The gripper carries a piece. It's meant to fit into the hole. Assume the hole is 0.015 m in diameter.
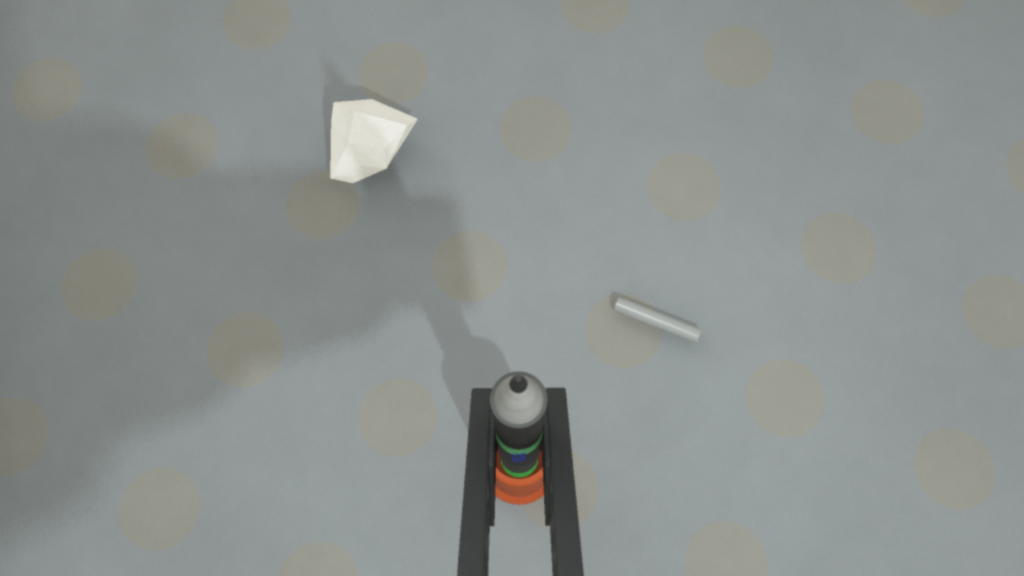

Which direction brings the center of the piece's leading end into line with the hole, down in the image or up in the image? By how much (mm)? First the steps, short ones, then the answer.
Lower end at [519, 458], hole at [519, 449]
Gap along the axis ≈ 6.6 mm
Pushed straight in, it lands at [519, 461]
Its miss has a component of 12.5 px down in the image
Scale that way ≈ 3.97 px/mm
Offset = 12.5 / 3.97 = 3.1 mm
Answer: 3.1 mm up
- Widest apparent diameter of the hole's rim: 59 px
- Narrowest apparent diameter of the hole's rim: 58 px
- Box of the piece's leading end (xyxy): [504, 443, 534, 473]
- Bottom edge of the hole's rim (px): [519, 478]
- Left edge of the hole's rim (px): [489, 449]
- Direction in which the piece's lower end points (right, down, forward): [0.01, 0.29, 0.96]
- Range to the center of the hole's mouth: 23.8 cm
